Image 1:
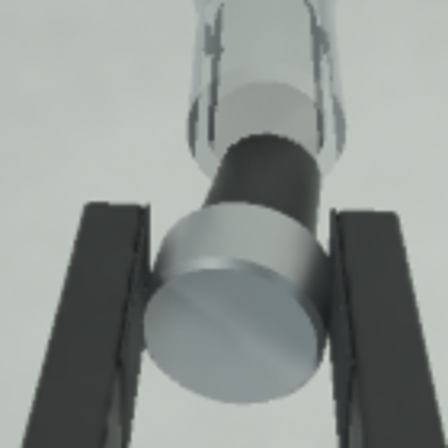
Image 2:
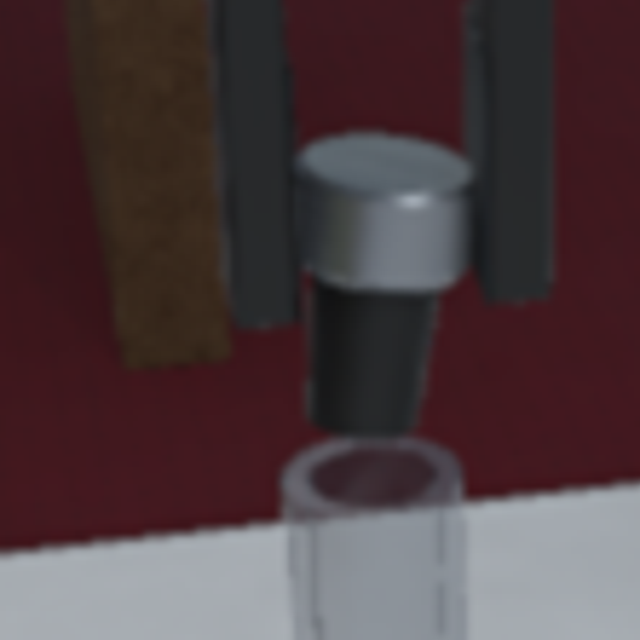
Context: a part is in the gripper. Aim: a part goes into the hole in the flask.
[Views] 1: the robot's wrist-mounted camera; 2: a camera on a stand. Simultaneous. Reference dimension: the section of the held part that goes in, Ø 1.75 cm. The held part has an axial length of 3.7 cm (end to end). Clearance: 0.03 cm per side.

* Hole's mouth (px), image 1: (266, 132)
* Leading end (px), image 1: (270, 176)
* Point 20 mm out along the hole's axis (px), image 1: (266, 205)
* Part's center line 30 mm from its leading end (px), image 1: (238, 302)
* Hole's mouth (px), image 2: (372, 476)
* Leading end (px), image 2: (361, 418)
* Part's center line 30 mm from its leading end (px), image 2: (382, 215)
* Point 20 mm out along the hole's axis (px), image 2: (365, 345)
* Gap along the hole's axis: 7.5 mm
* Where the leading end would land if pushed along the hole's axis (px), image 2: (364, 466)
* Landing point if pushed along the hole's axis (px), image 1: (270, 150)

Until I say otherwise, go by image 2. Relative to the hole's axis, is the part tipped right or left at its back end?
Right

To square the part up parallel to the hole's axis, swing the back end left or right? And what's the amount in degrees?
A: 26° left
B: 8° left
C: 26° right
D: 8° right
B

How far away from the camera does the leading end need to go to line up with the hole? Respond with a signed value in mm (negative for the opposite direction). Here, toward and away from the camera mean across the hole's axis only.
-3.1

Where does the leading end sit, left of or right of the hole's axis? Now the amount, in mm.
Left, 1.1 mm

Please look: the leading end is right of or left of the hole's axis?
Left

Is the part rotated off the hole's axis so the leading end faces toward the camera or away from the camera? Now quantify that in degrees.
Toward, 3°

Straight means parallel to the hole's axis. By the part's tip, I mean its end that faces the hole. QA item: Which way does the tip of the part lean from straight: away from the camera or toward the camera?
The tip leans 3° toward the camera.

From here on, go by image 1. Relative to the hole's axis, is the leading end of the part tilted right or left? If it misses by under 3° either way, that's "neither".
Right

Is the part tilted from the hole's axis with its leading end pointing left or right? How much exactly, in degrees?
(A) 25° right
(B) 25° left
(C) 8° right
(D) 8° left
C
